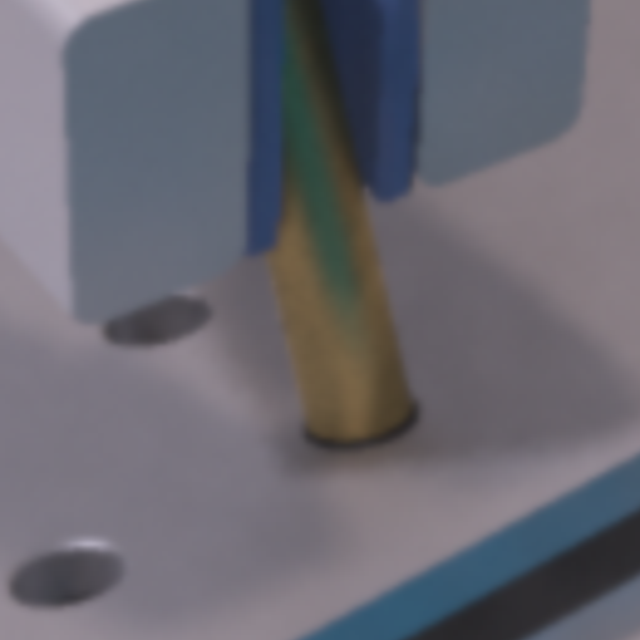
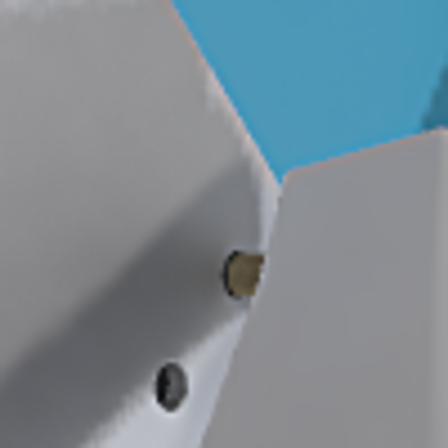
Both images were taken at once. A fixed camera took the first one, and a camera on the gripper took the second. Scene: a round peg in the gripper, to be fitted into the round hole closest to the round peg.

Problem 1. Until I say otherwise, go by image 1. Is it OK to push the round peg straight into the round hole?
Yes. It's lined up and straight, so guide it straight in.
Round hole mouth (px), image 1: [362, 419]
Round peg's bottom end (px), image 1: [360, 417]
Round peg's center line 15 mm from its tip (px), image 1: [285, 99]
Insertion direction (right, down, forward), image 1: [0.09, 0.80, 0.59]
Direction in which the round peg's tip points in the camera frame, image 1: [0.09, 0.80, 0.59]
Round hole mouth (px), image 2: [237, 274]
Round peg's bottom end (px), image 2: [239, 274]
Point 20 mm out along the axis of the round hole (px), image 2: [397, 279]
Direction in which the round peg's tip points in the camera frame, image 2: [-0.86, -0.02, 0.51]
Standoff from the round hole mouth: 0.2 mm
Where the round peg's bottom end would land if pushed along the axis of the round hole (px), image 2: [238, 274]
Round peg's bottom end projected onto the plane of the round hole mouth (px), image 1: [360, 420]
